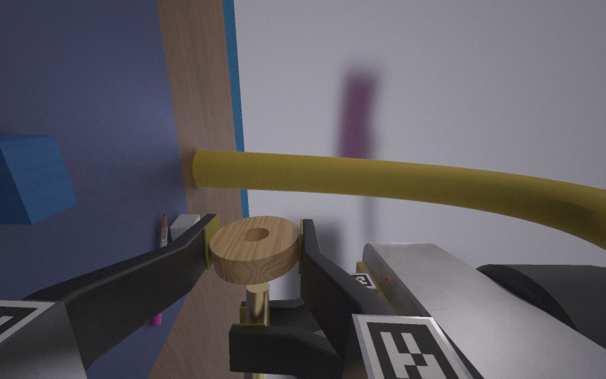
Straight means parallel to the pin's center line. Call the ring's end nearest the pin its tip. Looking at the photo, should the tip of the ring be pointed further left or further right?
It should be pointed further left.
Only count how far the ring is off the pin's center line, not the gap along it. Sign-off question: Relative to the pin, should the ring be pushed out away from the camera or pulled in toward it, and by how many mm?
Out away from the camera, 1.8 mm
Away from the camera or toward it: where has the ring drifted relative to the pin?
Toward it
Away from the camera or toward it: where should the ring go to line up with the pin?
Away from it
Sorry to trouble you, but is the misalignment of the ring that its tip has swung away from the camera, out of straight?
Yes
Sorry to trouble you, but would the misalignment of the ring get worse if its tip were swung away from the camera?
Yes
